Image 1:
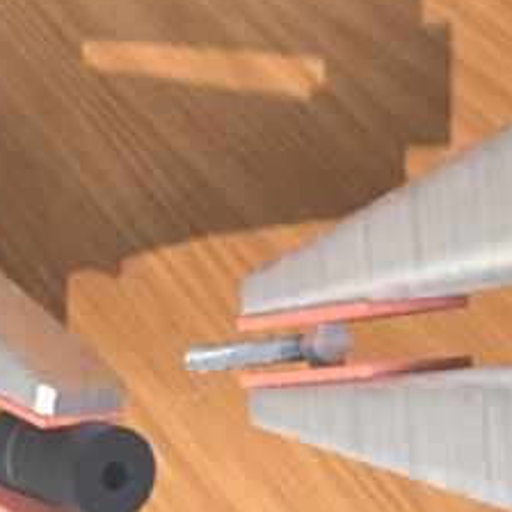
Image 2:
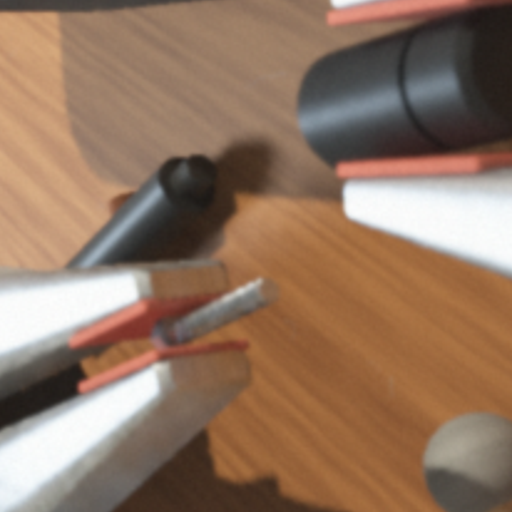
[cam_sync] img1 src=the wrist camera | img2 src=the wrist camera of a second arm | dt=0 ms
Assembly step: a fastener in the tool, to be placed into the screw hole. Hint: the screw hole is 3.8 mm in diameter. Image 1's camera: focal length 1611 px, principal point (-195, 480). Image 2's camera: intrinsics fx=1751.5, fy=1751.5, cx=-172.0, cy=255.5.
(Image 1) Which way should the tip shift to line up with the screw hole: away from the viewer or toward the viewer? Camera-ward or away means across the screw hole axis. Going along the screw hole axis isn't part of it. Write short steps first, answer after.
Image 1: tip at (194, 359), screw hole at (114, 475)
Image 2: tip at (269, 290), screw hole at (349, 111)
Let g be the gap along the axis, d the offset away from image 1's camera, and s the offset downward in image 1
s ≈ -16.0 mm
In image 1 it looks 4.5 mm out along the axis: 0.59 g + 0.81 d + 0.05 s = 4.5
In image 2 it looks 13.1 mm out along the axis: 0.62 g - 0.78 d + 0.1 s = 13.1
Solving: g = 16.7 mm, d = -5.6 mm
Answer: away

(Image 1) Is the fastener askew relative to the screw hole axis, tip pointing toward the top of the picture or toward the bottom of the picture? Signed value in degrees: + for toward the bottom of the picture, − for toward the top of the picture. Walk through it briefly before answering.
Tip at (194, 359)
20 mm back along its center line: (315, 346)
If it were straight, that would be at (312, 381)
The difference has a component of 34.9 px toward the top of the picture
At about 9.65 px/mm, that's 34.9 / 9.65 = 3.6 mm
Its tail end leans asin(3.6 / 20) = 10° that way, so its tip points toward the bottom of the picture
Answer: 10

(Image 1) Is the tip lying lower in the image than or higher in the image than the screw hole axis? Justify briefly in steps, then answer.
Tip at (194, 359), screw hole at (114, 475)
Gap along the axis ≈ 16.5 mm
Pushed straight in, it lands at (113, 344)
Its miss has a component of 127.4 px toward the top of the picture
Scale that way ≈ 7.95 px/mm
Offset = 127.4 / 7.95 = 16.0 mm
Answer: higher
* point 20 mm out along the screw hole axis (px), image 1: (213, 507)
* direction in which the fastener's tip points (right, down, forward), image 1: [-0.41, 0.00, 0.91]
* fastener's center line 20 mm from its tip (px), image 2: (180, 332)
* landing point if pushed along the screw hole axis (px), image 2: (365, 277)
